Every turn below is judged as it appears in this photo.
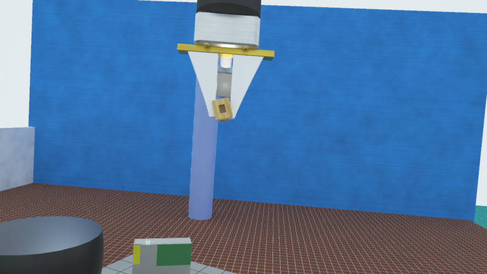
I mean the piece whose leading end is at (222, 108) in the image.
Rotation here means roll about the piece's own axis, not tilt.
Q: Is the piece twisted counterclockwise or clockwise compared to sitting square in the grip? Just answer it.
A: counterclockwise
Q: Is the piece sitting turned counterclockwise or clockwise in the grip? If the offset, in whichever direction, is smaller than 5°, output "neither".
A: counterclockwise
